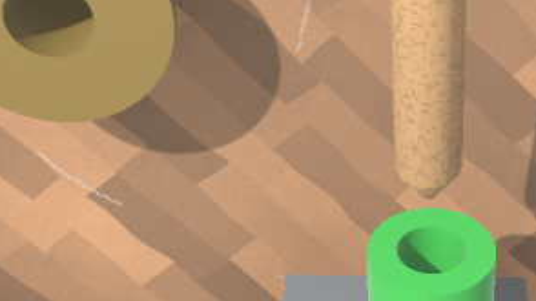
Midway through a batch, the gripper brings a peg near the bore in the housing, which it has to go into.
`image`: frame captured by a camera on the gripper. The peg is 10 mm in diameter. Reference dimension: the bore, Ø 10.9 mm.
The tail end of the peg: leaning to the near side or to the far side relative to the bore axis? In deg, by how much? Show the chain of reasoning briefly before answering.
Tip at (428, 192)
30 mm back along its center line: (428, 35)
If it were straight, that would be at (430, 20)
The difference has a component of 13.0 px to the near side
At about 3.68 px/mm, that's 13.0 / 3.68 = 3.5 mm
Its tail end leans asin(3.5 / 30) = 7° that way, so its tip points to the far side
Answer: Near side, 7°
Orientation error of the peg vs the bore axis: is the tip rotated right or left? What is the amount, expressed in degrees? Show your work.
Tip at (428, 192)
30 mm back along its center line: (428, 35)
If it were straight, that would be at (430, 20)
The difference has a component of 2.1 px left
At about 7.28 px/mm, that's 2.1 / 7.28 = 0.3 mm
Its tail end leans asin(0.3 / 30) = 1° that way, so its tip points right
Answer: Right, 1°
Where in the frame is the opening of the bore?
(431, 249)
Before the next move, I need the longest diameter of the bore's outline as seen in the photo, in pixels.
70 px
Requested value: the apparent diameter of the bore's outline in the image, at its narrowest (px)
47 px
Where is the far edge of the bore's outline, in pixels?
(431, 226)
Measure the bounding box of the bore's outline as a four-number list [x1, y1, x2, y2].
[396, 226, 466, 273]
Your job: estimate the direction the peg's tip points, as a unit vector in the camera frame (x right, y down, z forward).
[0.01, 0.81, 0.58]
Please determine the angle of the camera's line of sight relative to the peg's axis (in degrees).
45°
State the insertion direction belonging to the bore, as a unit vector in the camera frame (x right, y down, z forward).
[0.00, 0.87, 0.49]
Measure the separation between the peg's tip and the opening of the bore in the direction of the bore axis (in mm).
10.5 mm
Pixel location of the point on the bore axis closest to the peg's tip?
(432, 195)
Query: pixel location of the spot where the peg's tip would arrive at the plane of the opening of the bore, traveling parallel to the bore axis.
(427, 246)
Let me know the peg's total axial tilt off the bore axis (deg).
7°
